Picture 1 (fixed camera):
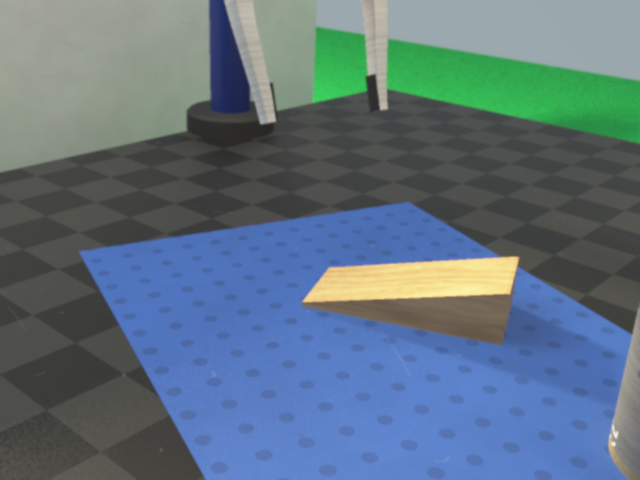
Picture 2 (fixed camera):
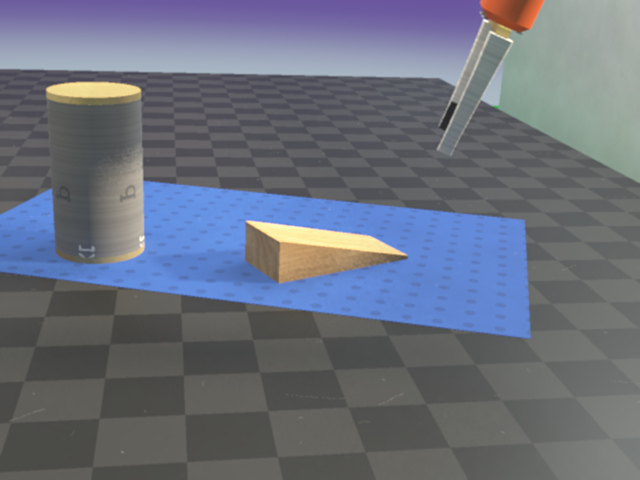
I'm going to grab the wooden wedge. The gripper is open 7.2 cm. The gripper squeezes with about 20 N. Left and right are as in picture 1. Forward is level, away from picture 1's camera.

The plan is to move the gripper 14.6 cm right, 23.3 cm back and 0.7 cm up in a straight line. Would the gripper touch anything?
Yes.
